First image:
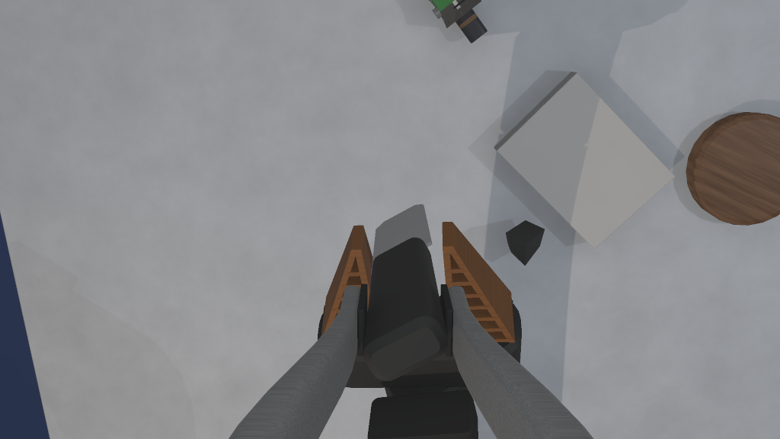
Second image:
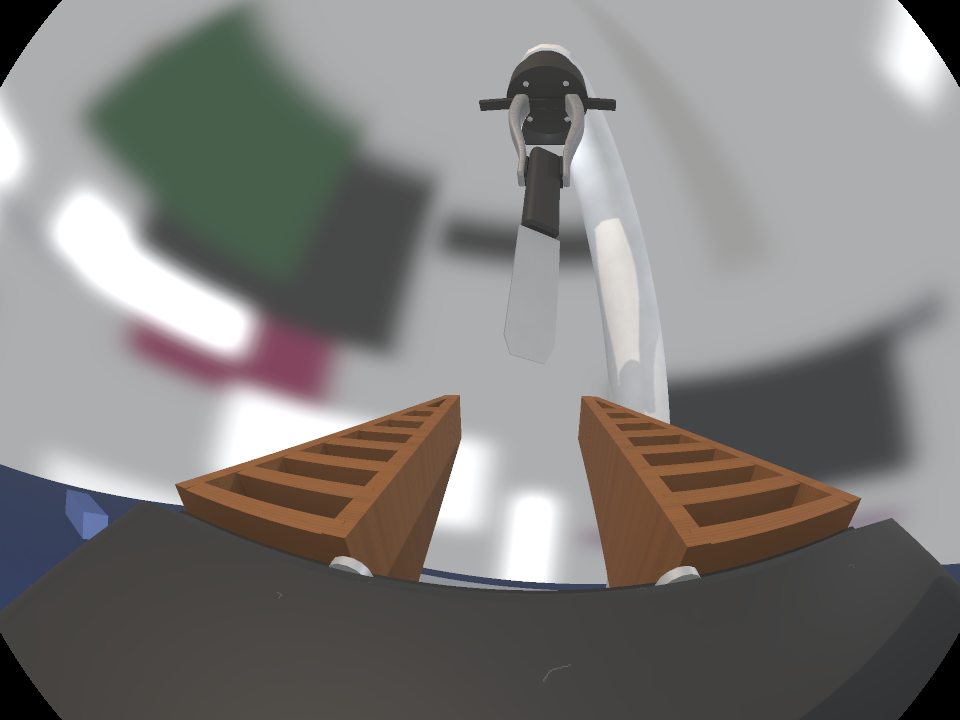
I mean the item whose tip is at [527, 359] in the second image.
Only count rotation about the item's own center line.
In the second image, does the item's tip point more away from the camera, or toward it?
Toward

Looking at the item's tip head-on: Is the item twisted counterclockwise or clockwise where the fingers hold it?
Clockwise

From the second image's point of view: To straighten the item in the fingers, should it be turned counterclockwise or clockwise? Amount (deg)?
Counterclockwise, 29 deg

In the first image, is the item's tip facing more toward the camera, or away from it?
Away
